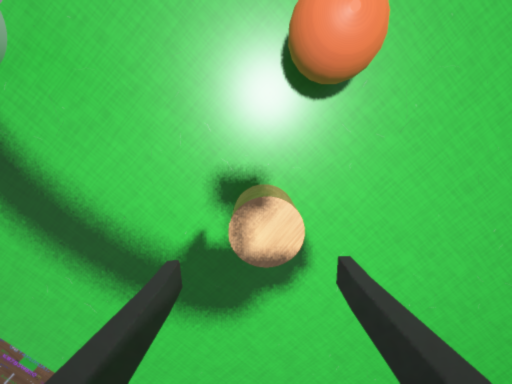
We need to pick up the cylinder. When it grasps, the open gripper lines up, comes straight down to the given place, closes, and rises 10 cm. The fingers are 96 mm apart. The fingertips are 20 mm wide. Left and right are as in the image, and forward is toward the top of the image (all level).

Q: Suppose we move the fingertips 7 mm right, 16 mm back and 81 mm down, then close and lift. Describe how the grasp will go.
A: It's held firmly, and lifts cleanly.

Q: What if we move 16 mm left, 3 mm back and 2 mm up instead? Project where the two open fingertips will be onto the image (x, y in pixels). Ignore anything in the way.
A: [153, 280] and [311, 276]

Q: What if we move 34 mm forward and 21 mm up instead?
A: [162, 238] and [357, 233]

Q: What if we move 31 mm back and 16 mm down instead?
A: [191, 299] and [325, 296]

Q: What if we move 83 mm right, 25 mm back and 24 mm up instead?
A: [324, 342] and [503, 337]

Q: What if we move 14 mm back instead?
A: [182, 294] and [334, 290]

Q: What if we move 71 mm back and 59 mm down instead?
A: [207, 304] and [308, 301]
